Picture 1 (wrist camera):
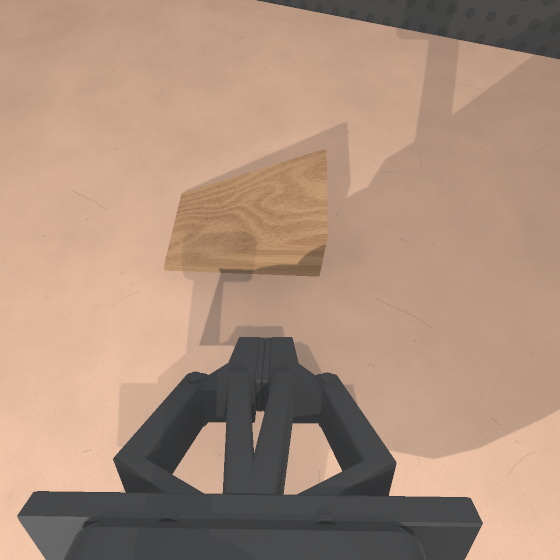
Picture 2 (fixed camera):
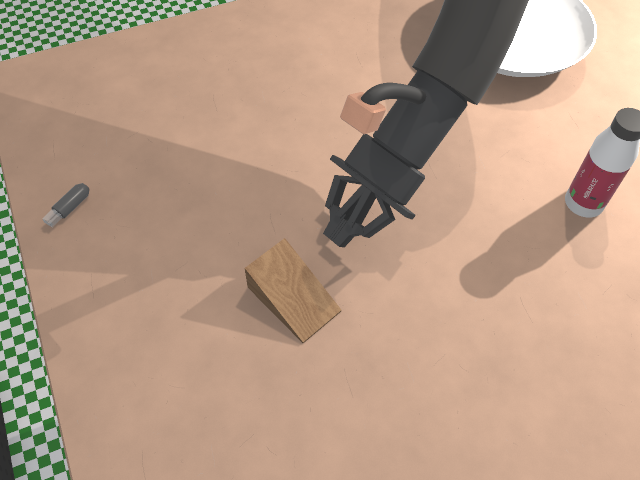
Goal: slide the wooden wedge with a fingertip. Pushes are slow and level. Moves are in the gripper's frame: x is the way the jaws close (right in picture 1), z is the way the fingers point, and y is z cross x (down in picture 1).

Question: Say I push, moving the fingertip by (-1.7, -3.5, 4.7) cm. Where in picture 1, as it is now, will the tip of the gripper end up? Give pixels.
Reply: (234, 235)

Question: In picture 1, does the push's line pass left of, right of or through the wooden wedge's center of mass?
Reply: Left of it

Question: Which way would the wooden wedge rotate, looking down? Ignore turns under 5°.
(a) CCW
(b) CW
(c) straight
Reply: b

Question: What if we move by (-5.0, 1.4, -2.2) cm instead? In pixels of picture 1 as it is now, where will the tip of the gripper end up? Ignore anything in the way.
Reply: (133, 416)

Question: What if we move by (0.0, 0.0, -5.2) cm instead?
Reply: (255, 474)
